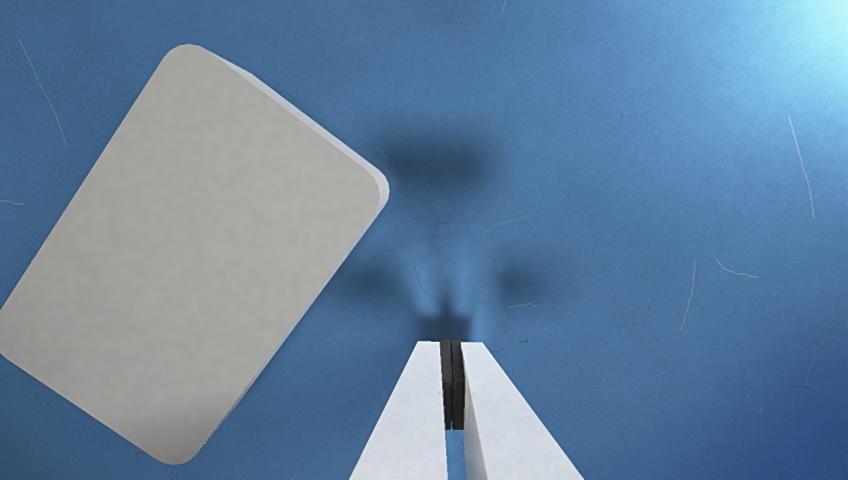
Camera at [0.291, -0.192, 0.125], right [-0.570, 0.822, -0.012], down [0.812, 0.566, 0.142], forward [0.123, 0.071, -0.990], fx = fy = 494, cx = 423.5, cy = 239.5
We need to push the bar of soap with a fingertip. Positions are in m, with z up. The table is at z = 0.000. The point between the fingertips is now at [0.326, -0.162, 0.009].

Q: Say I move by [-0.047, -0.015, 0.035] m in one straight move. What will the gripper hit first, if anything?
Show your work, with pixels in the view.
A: Path of the gripper's tip: [449, 361] to [547, 165]
Height above the table: 0.009 m to 0.044 m
Nothing is in the way.
Answer: Nothing

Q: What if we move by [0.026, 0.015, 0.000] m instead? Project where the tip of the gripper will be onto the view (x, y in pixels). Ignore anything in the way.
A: [439, 474]

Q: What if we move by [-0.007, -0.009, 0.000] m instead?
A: [434, 319]
